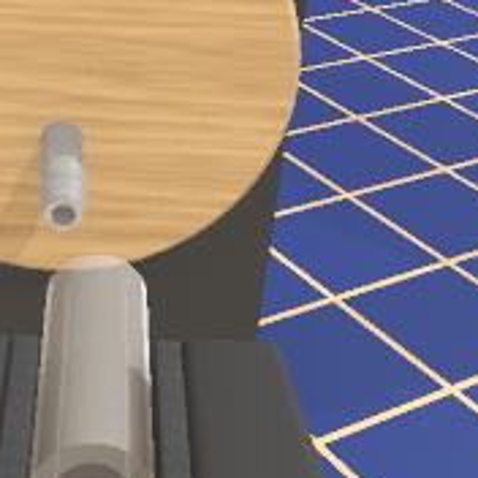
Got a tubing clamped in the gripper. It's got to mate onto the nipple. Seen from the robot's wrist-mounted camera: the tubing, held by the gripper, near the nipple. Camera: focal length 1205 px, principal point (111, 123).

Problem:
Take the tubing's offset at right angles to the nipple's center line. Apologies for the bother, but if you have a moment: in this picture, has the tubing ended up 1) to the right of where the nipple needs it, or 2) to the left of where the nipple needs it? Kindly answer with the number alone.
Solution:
1
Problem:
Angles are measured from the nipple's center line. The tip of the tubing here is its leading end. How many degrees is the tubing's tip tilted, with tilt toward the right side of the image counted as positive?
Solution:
3°
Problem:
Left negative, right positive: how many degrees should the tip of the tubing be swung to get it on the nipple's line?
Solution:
-3°
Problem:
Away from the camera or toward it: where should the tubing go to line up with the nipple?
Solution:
Away from it
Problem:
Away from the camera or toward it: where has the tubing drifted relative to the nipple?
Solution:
Toward it
